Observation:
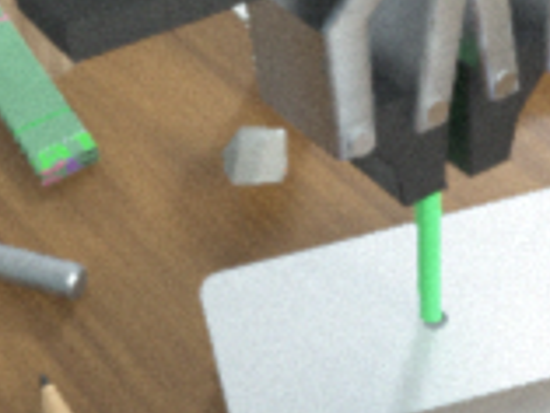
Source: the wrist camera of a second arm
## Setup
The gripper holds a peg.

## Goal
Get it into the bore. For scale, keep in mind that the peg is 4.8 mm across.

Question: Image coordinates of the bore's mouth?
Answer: (434, 319)

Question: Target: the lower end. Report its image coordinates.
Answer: (429, 314)

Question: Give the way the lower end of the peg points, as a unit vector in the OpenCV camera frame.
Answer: [0.04, 0.77, 0.63]

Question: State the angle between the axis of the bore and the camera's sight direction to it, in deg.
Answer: 34°

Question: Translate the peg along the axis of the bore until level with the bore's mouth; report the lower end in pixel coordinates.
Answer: (430, 316)

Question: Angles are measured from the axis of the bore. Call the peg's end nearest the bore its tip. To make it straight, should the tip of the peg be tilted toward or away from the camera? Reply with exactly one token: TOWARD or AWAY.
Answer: AWAY
